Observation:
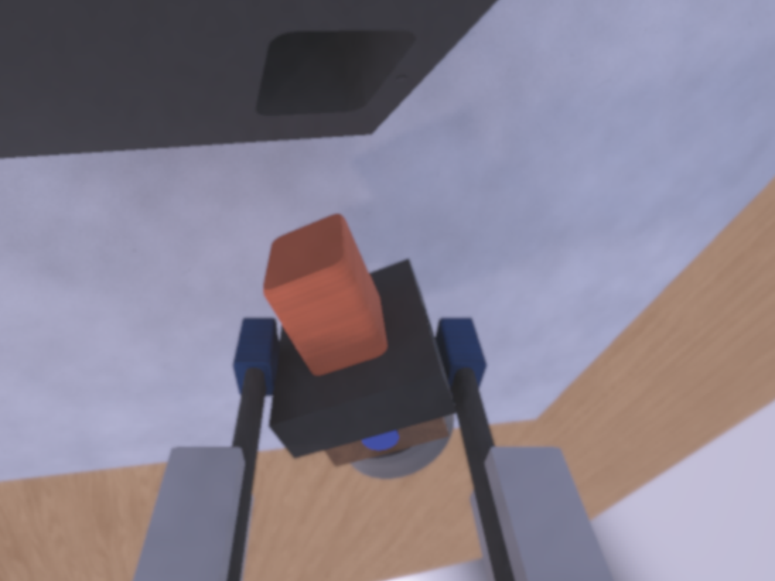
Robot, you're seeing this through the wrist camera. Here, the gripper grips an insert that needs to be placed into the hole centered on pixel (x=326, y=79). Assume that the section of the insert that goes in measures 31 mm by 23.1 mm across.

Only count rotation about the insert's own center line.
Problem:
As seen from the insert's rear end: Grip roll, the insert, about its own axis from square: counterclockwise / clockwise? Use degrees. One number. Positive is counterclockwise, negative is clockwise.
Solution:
-1
